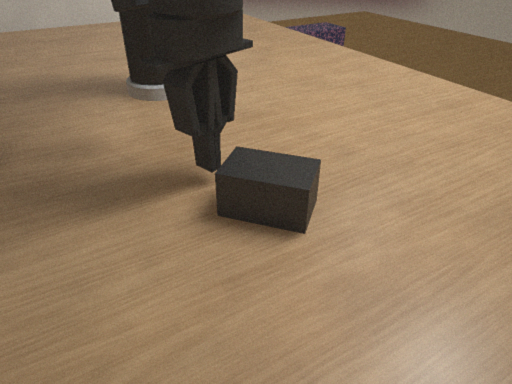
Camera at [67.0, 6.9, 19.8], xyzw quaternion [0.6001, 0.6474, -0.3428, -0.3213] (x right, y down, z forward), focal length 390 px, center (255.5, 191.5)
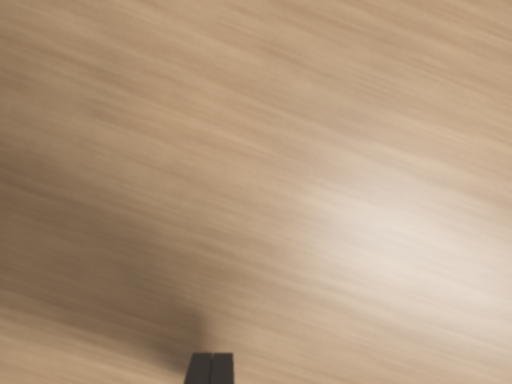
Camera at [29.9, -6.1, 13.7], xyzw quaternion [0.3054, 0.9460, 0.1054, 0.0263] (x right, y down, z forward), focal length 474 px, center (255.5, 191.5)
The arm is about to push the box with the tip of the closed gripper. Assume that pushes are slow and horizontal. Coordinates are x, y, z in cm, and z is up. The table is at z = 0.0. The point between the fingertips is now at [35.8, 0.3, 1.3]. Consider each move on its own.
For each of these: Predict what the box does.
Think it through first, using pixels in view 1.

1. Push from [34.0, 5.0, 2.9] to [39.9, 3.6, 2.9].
Center of mass: [269, 187]
Path: [260, 144] to [238, 176]
Looking along the push, its line passes 2.5 cm right of the center of mass.
Pushing on the right turns it counterclockwise.
Answer: It slides, and turns counterclockwise by about 40° (seen from above).

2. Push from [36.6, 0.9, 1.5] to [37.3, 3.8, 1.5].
Center of mass: [269, 187]
Path: [213, 169] to [244, 175]
Looking along the push, its line passes 2.1 cm left of the center of mass.
Pushing on the left turns it clockwise.
Answer: It slides, and turns clockwise by about 15° (seen from above).

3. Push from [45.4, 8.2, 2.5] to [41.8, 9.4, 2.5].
Center of mass: [269, 187]
Path: [295, 225] to [309, 197]
Looking along the push, its line passes 3.6 cm right of the center of mass.
Pushing on the right turns it counterclockwise.
Answer: It slides, and turns counterclockwise by about 25° (seen from above).
